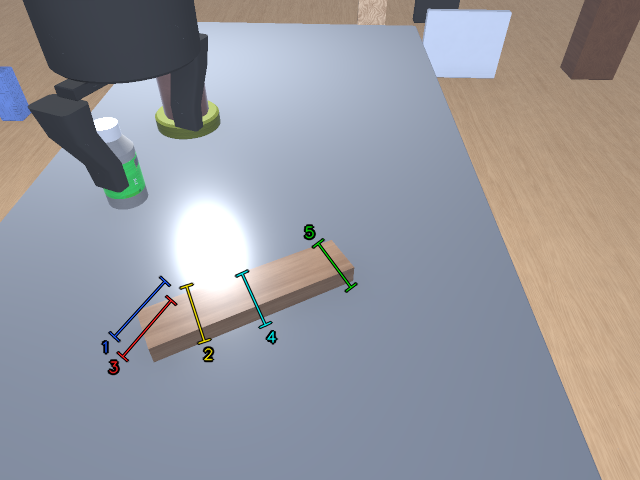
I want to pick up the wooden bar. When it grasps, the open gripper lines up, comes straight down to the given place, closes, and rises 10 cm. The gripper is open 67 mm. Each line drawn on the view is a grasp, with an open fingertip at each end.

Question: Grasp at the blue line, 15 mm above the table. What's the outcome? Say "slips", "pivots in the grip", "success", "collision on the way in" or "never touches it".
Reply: slips
